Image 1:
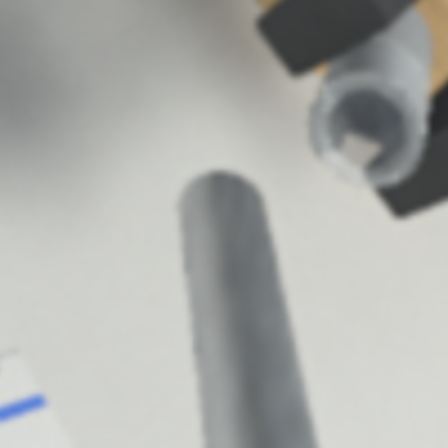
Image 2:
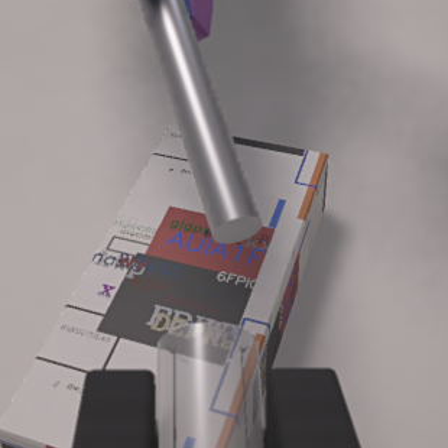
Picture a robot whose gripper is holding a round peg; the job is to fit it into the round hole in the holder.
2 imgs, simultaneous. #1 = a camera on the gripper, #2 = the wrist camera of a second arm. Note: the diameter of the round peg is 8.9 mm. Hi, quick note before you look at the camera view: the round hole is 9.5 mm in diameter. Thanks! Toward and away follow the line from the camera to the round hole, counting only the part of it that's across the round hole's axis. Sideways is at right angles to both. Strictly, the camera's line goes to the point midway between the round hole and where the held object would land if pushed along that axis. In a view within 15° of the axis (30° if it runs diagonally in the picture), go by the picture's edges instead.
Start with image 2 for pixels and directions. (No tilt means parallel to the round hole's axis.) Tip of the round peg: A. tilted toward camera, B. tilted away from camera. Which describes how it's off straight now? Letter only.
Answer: B
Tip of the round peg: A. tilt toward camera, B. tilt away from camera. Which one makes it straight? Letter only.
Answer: A
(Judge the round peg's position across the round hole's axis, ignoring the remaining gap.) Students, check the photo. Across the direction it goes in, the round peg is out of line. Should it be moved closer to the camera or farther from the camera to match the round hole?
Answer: Closer
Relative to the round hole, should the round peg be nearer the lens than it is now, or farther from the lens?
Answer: Nearer
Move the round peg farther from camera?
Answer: No
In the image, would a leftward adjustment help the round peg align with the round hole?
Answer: Yes
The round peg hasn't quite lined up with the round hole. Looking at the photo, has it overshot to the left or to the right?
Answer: It has overshot to the right.
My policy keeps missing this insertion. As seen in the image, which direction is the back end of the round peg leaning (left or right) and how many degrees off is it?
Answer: Left, 14 degrees
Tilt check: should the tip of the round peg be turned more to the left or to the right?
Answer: left
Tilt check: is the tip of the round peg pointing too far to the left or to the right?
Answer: right
